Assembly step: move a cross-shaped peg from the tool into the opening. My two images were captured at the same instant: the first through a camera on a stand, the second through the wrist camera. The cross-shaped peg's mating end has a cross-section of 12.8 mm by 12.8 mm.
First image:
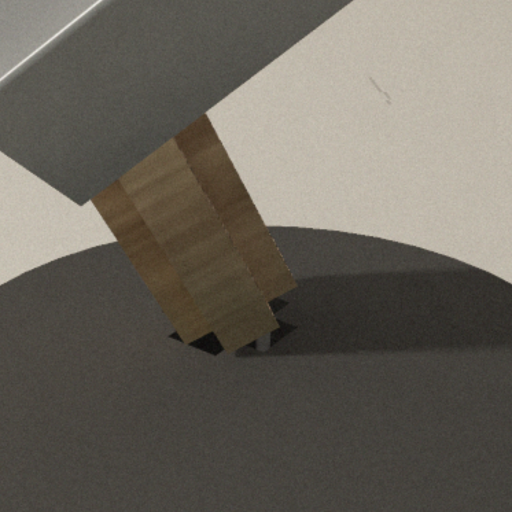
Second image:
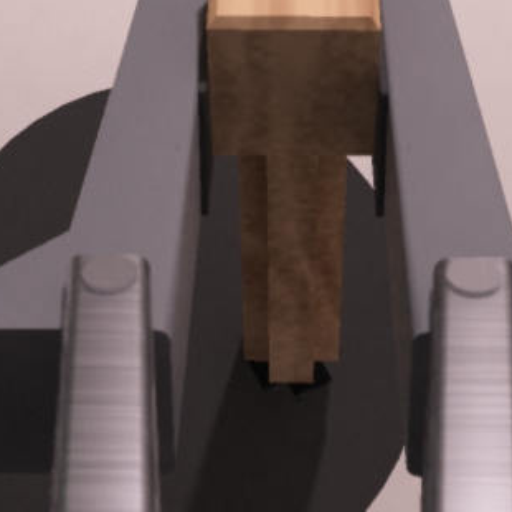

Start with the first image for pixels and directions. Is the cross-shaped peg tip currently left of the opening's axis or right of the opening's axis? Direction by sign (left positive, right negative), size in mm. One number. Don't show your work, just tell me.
0

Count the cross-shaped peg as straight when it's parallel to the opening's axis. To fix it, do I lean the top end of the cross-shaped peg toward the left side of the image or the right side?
Right side

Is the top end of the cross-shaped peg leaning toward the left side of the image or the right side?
Left side

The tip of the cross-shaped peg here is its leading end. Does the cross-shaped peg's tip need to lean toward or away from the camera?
It needs to lean toward the camera.

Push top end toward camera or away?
away

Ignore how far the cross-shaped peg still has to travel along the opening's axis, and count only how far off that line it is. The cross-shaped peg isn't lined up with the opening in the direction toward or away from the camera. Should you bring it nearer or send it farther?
Farther
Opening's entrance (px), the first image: x=229, y=319
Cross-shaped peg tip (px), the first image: x=231, y=294
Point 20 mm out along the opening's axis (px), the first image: x=230, y=144
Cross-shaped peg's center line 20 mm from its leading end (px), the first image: x=164, y=182
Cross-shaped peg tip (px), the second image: x=291, y=342
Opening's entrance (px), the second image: x=291, y=349
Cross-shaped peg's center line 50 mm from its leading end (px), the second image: x=293, y=89
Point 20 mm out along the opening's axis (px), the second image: x=339, y=328
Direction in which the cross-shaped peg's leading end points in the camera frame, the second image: [0.00, 0.73, 0.68]
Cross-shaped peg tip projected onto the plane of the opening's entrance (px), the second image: x=283, y=346
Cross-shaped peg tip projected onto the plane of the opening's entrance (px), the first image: x=231, y=326

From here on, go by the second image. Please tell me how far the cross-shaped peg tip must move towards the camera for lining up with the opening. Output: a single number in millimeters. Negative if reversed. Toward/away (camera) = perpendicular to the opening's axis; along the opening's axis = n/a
-1

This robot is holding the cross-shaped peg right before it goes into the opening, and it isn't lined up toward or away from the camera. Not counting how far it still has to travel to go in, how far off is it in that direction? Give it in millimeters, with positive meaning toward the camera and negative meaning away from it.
+1 mm
